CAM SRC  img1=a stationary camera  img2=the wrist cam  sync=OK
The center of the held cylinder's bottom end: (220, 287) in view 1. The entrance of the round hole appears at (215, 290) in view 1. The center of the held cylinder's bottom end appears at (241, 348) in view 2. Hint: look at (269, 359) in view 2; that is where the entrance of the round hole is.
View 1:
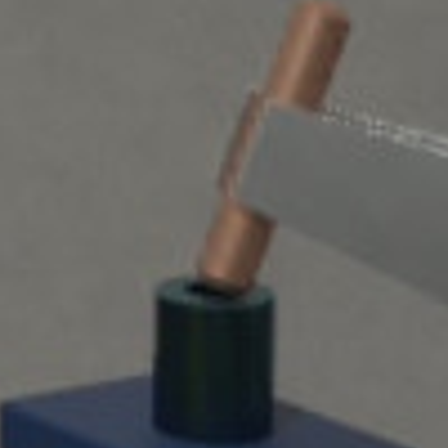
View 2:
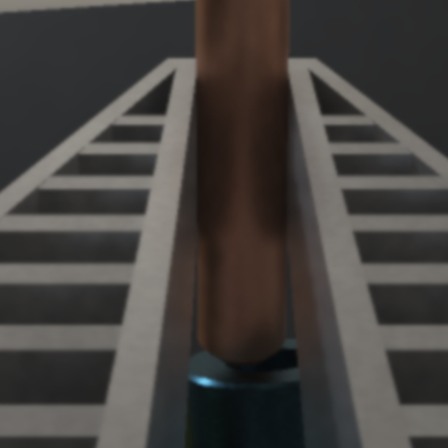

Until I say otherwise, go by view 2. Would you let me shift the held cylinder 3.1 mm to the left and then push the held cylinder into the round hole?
Not yet. That move goes the wrong way. Tilt the held cylinder's upper end 3 degrees to the left and 21 degrees away from the viewer, pivoting on its tip. Shift the held cylinder 3.1 mm to the right. Then push it straight in.
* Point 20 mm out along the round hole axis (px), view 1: (217, 173)
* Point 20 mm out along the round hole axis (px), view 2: (258, 178)
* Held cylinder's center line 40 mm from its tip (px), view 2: (242, 10)
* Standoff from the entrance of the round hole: 1.3 mm
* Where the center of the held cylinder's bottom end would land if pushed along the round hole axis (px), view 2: (242, 361)
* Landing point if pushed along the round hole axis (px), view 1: (219, 295)
